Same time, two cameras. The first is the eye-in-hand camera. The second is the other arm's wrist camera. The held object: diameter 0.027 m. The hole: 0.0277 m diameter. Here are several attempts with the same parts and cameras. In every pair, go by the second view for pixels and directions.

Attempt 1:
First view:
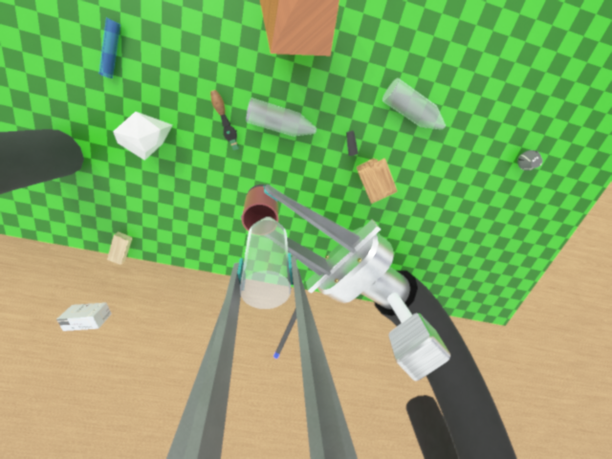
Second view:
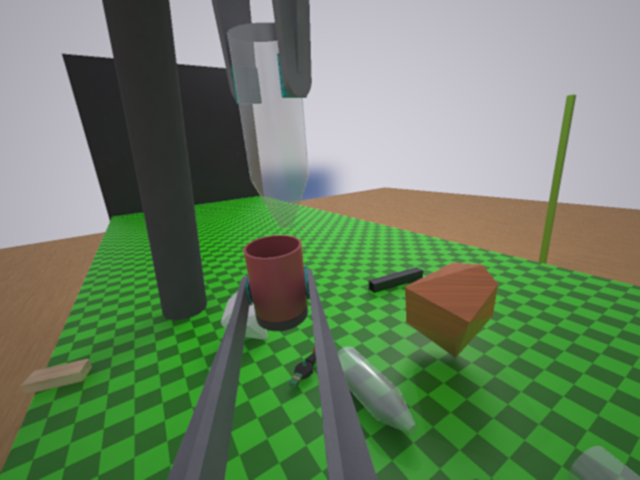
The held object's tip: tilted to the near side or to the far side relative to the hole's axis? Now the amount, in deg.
0 degrees
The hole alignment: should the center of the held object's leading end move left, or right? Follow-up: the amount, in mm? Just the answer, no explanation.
left, 8.0 mm
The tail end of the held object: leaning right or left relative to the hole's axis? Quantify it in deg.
0 degrees
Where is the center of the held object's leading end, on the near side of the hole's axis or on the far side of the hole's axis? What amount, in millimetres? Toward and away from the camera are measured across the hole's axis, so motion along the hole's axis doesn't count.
near side, 2.8 mm
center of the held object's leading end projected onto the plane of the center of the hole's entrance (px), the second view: [288, 245]
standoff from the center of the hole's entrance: 11.2 mm

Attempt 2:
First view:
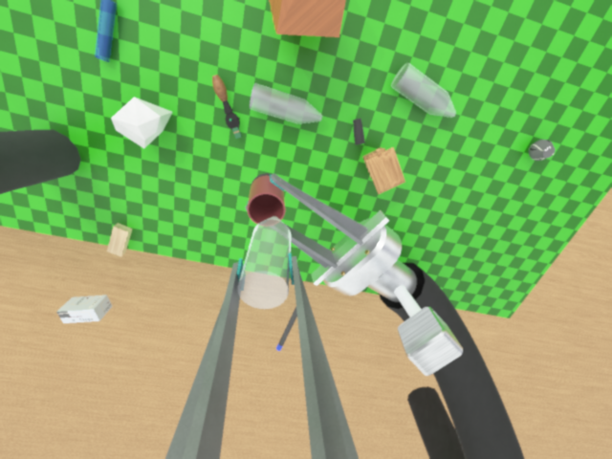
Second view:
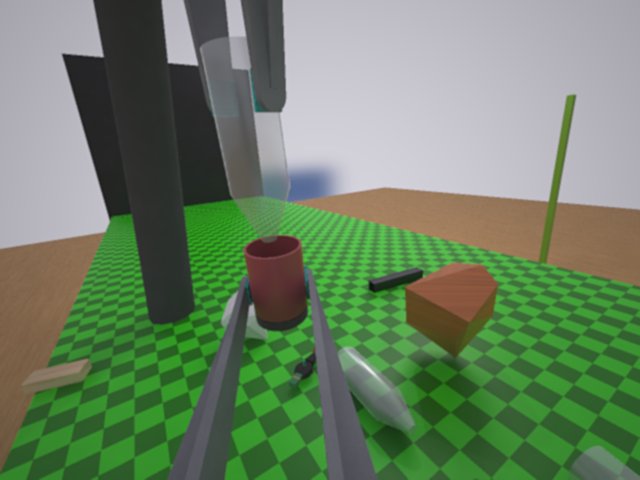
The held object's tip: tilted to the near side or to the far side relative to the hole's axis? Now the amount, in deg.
near side, 5 degrees
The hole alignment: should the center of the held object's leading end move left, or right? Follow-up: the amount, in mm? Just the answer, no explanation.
right, 1.2 mm
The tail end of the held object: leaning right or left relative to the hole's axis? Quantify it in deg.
left, 2 degrees
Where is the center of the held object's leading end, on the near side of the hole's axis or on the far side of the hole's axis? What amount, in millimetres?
near side, 8.4 mm
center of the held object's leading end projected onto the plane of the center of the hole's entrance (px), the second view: [271, 252]
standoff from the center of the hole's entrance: 6.8 mm

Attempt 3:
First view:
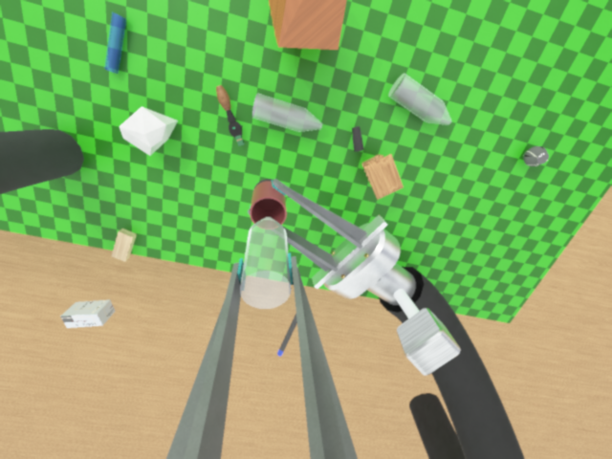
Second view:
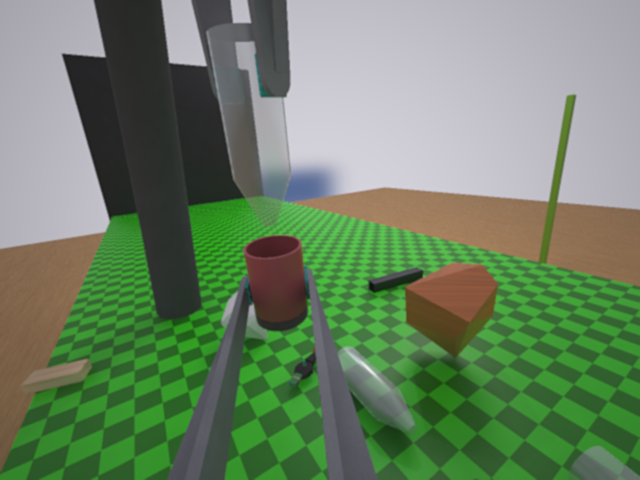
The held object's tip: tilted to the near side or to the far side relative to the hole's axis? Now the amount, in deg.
0 degrees
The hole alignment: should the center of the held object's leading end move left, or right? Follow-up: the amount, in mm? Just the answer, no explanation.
0.0 mm
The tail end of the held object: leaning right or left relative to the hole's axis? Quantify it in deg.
0 degrees
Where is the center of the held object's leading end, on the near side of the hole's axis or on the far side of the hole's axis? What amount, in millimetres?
0.0 mm
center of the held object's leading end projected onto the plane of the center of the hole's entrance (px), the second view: [272, 245]
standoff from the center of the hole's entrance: 12.0 mm

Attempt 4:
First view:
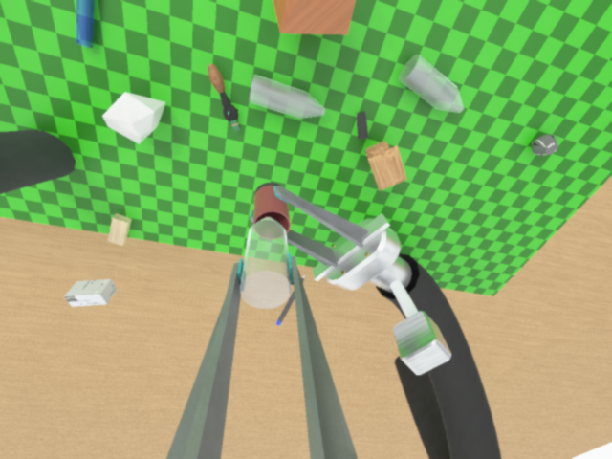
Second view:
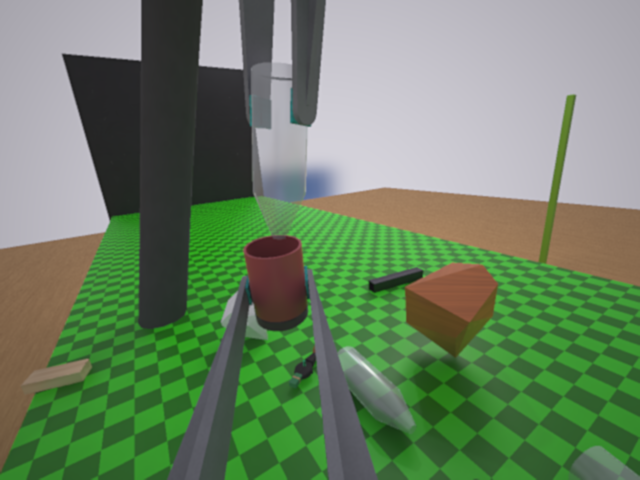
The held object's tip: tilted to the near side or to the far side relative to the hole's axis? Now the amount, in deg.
near side, 7 degrees
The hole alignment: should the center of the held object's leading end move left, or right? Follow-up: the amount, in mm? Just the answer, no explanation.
left, 3.9 mm
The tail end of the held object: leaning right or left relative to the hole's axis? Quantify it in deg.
right, 8 degrees
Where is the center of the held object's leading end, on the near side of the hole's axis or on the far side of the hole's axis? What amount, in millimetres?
far side, 6.1 mm
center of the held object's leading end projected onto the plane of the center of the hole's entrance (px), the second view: [279, 240]
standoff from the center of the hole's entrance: 1.6 mm
